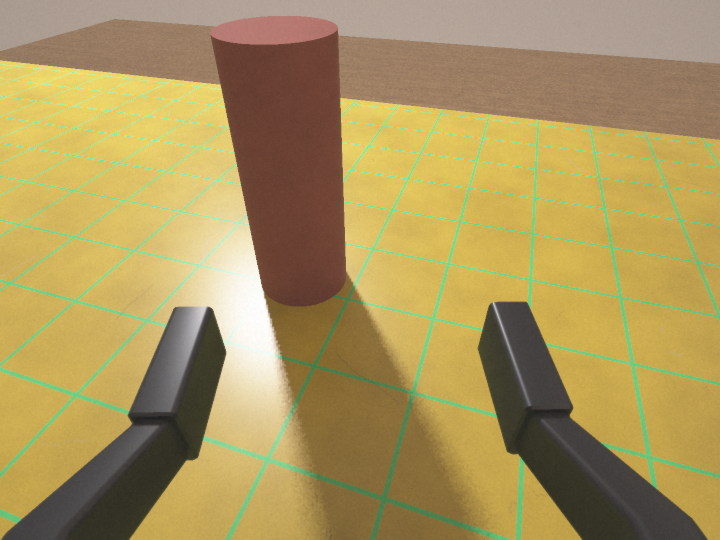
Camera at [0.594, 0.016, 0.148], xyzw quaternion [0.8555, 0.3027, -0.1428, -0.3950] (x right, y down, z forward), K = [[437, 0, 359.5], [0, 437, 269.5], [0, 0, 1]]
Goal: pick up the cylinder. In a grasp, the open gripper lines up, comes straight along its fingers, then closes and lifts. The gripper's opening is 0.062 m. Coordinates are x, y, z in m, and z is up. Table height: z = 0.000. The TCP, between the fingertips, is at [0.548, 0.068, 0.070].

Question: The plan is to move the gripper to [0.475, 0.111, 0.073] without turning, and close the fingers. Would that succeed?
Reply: No.

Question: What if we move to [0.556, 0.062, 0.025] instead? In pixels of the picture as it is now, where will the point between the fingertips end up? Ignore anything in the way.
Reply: [361, 462]

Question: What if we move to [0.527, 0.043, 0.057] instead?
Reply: [221, 383]

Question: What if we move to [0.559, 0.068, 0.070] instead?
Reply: [390, 352]

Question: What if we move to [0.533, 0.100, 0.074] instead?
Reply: [383, 232]

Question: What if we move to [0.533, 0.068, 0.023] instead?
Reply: [319, 405]

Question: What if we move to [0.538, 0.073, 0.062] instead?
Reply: [336, 323]
